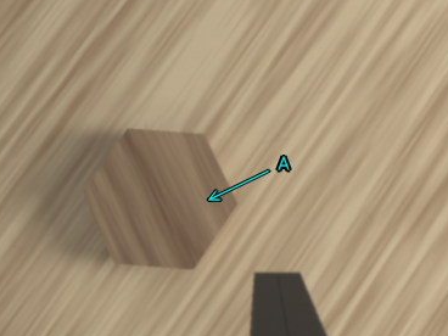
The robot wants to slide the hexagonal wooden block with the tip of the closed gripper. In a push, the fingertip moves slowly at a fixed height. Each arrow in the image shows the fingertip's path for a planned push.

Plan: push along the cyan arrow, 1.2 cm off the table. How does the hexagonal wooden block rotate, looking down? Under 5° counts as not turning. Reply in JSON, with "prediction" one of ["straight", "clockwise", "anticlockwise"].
{"prediction": "clockwise"}
